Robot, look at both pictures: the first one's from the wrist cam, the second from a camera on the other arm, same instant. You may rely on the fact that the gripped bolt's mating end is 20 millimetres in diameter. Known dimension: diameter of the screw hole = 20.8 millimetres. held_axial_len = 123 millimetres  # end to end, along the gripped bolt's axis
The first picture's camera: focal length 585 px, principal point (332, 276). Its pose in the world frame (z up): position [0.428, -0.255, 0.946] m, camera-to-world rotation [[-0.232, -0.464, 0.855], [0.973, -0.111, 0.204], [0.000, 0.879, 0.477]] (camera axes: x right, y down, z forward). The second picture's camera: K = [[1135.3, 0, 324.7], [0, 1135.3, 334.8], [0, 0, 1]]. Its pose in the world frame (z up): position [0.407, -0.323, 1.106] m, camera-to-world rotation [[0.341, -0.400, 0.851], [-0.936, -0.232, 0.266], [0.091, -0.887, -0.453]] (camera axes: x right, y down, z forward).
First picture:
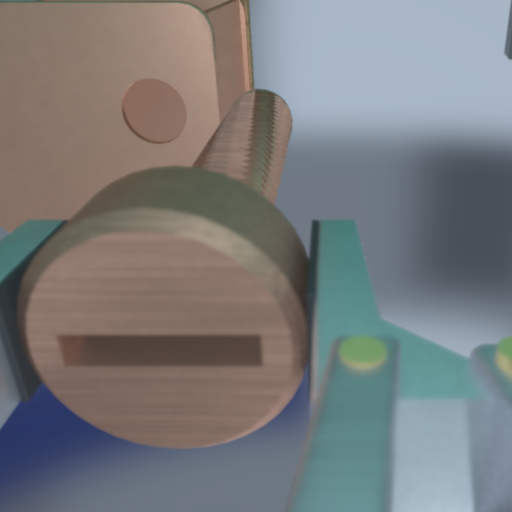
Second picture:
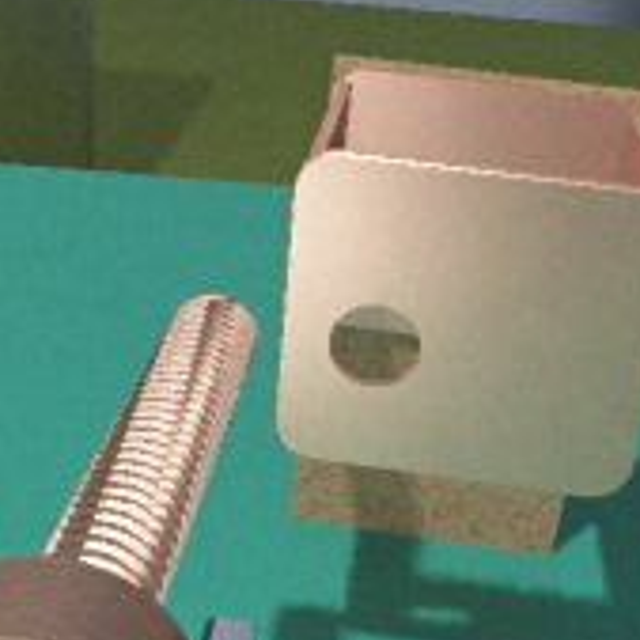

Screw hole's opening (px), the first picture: (154, 111)
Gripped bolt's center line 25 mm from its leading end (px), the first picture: (252, 142)
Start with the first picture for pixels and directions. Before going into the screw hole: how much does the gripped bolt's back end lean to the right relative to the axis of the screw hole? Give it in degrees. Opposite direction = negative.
0
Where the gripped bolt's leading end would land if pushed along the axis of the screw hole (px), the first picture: (263, 116)
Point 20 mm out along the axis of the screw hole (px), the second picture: (367, 389)
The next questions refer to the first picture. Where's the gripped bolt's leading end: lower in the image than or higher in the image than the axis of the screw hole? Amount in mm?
1.3 mm lower
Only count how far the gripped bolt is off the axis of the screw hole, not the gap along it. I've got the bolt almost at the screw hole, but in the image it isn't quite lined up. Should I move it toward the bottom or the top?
top
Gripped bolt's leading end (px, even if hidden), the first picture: (261, 120)
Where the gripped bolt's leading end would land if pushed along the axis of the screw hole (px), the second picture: (220, 320)
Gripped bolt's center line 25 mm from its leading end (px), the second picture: (191, 386)
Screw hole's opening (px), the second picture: (374, 346)
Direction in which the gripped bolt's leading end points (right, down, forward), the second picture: [0.11, -0.44, 0.89]
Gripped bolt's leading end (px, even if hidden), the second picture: (215, 331)
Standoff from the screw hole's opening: 5.7 mm
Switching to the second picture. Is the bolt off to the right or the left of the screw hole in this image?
The left
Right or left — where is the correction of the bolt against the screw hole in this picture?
Right
